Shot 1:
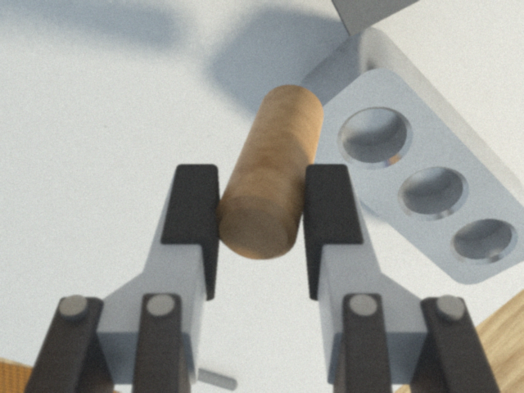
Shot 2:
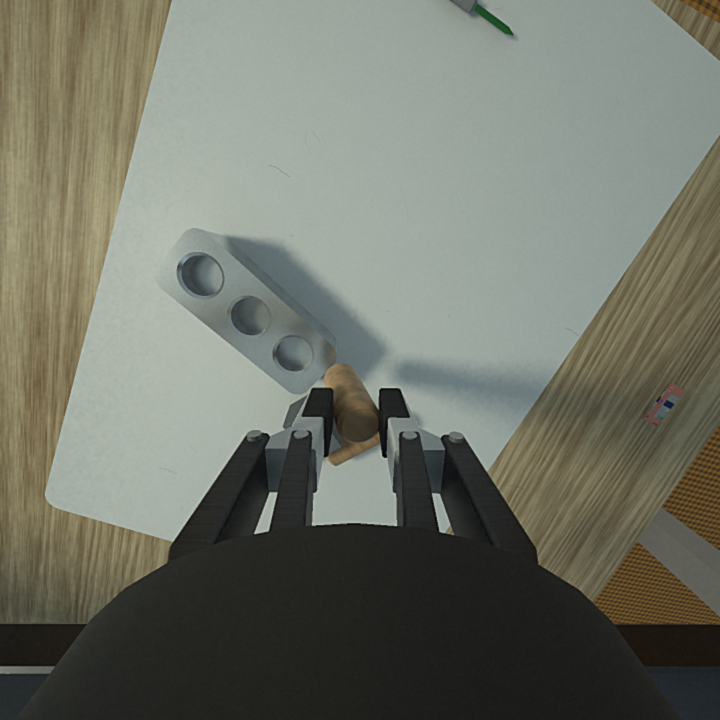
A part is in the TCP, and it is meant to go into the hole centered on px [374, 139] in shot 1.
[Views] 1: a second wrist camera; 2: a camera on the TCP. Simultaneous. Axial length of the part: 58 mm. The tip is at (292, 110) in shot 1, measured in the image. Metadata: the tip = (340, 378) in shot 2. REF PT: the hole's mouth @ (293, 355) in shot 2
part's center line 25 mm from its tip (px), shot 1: (278, 155)
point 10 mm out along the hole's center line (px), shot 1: (377, 156)
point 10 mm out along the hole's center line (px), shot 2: (291, 360)
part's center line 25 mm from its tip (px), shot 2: (347, 394)
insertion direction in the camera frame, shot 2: [-0.07, -0.29, 0.95]
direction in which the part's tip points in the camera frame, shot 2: [-0.21, -0.29, 0.93]
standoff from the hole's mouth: 5 mm
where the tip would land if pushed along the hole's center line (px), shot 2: (340, 375)
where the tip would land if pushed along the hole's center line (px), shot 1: (292, 102)
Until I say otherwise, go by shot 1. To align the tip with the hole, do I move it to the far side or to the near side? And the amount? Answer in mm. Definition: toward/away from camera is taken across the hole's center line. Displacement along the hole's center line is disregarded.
17 mm to the far side
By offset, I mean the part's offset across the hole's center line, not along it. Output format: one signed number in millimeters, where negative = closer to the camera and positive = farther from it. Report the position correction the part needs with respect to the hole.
17
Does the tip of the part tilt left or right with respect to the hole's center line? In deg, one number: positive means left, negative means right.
-8
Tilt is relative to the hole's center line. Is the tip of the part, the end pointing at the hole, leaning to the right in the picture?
Yes
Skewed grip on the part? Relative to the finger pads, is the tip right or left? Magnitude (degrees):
12 degrees right
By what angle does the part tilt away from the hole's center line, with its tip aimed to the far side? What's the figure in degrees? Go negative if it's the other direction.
2
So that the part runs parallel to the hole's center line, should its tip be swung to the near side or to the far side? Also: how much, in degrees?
2 degrees to the near side
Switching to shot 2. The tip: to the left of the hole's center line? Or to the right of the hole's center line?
right
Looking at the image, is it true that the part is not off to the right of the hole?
No
